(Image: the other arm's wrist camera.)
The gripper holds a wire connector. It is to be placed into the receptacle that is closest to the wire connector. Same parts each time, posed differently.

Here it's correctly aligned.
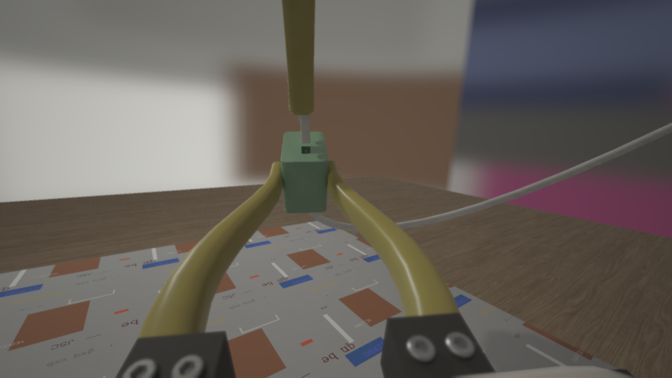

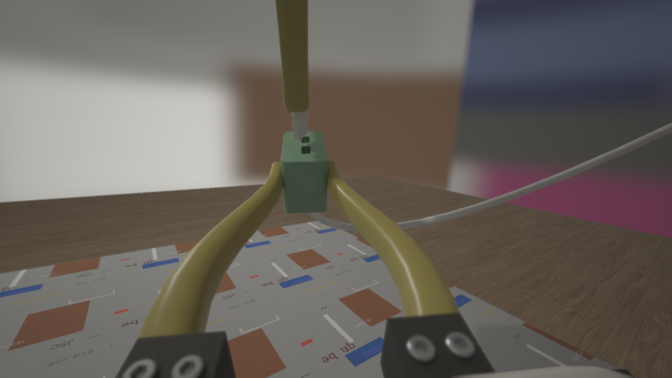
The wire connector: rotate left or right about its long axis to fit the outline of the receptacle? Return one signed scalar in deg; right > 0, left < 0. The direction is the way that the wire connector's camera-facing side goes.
29

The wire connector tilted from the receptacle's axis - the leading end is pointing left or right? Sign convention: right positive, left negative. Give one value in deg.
-1

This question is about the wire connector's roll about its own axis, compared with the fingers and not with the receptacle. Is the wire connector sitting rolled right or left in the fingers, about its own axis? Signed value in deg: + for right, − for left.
-29

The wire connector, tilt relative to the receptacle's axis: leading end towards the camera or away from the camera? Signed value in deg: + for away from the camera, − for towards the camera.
14
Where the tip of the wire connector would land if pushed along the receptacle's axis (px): (301, 147)
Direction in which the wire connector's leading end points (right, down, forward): [-0.09, 0.69, 0.72]

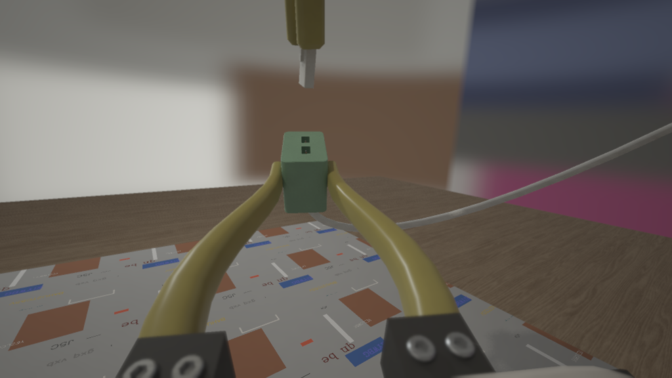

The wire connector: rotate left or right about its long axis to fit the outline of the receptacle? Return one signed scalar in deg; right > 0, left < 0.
-16

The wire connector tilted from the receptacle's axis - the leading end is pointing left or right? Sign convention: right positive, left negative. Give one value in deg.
-5

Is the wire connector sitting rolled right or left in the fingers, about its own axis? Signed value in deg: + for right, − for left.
0

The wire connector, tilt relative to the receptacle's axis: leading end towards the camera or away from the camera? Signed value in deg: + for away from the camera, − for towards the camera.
-1
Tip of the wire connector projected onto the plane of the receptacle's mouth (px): (307, 150)
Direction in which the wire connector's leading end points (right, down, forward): [-0.12, 0.85, 0.51]

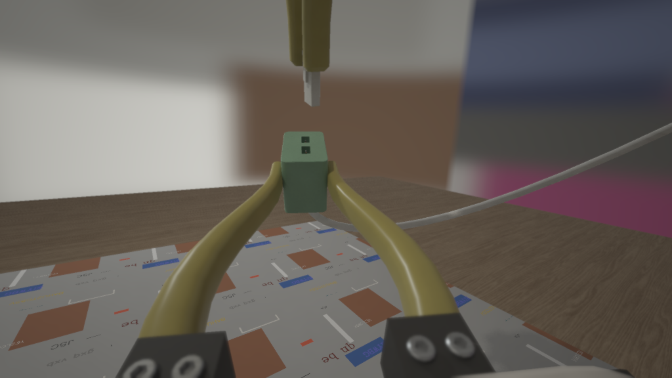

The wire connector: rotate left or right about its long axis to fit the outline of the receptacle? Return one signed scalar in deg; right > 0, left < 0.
-21

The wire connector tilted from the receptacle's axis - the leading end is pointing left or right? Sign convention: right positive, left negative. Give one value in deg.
0

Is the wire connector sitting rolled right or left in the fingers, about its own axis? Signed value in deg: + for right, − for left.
0

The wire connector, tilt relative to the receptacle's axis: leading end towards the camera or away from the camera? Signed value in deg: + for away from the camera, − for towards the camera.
2
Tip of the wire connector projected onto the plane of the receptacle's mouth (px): (312, 149)
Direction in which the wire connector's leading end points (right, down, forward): [-0.04, 0.83, 0.56]
